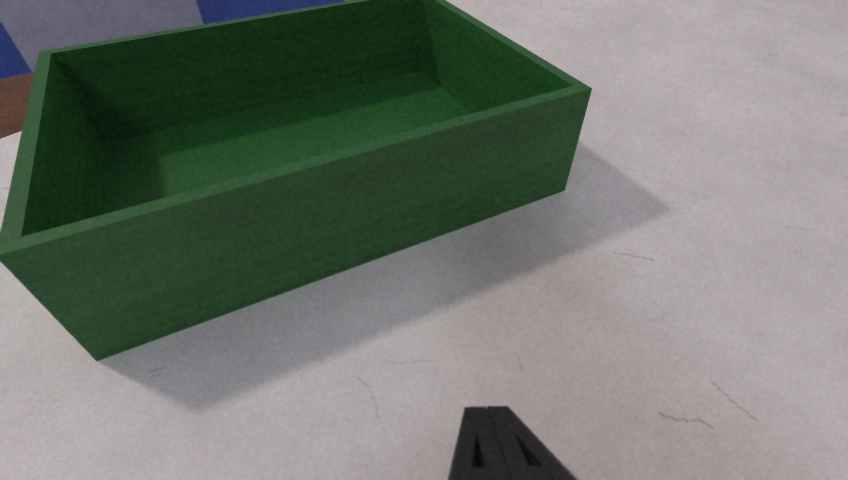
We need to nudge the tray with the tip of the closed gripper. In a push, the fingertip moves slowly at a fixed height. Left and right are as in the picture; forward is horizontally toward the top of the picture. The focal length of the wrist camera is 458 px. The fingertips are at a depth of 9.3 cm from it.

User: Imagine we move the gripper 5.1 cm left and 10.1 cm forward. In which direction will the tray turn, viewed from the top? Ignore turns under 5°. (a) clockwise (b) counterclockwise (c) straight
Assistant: c
